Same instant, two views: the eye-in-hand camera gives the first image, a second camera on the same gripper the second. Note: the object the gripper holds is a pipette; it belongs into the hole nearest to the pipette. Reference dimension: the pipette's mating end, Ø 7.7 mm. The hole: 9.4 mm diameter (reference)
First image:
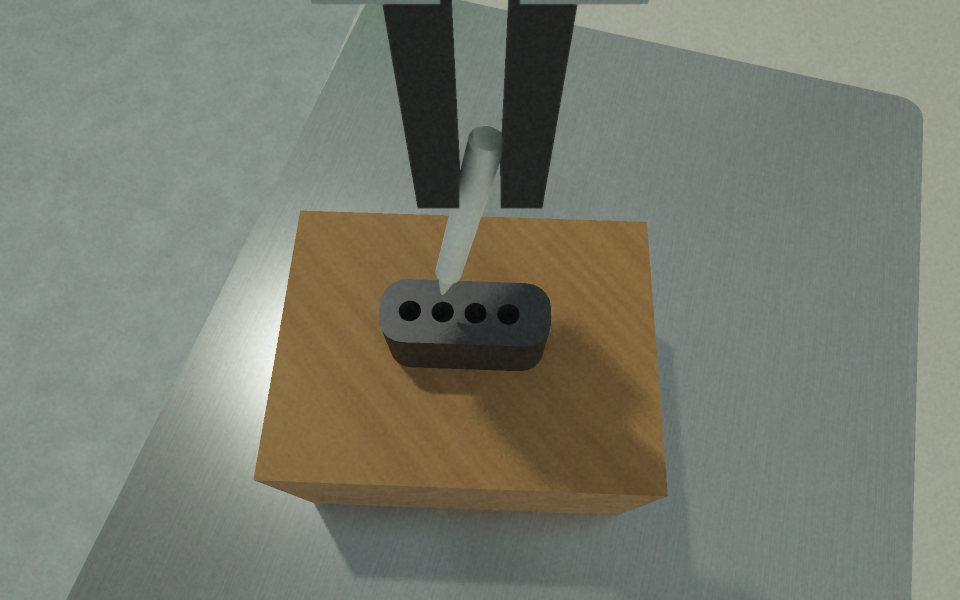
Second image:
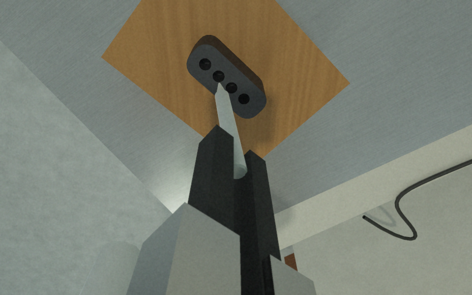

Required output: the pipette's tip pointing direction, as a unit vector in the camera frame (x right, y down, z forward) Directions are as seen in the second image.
[-0.13, -0.60, 0.79]

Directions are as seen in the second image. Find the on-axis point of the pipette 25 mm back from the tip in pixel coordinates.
(222, 100)

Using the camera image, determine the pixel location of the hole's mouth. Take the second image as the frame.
(218, 76)

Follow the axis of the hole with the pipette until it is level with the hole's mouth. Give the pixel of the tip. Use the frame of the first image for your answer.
(444, 309)

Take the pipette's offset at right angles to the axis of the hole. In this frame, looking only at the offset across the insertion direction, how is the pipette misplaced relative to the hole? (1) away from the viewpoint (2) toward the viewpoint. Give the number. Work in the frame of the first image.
1

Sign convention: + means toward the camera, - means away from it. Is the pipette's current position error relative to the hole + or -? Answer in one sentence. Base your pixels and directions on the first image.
The error is -.

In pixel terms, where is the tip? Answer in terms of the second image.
(219, 83)

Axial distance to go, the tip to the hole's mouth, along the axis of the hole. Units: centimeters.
1.75 cm

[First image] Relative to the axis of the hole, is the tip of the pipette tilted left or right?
Left

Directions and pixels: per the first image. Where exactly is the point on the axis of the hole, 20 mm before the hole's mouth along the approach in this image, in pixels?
(439, 292)

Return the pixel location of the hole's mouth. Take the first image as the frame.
(442, 312)

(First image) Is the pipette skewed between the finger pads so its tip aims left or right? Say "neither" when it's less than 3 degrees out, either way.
Left

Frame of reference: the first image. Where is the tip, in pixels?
(442, 293)

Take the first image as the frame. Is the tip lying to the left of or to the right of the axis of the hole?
Right

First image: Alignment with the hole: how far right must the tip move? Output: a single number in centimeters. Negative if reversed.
-0.10

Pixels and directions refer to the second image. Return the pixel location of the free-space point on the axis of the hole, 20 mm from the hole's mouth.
(217, 85)

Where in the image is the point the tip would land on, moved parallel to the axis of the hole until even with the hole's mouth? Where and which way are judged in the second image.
(220, 76)
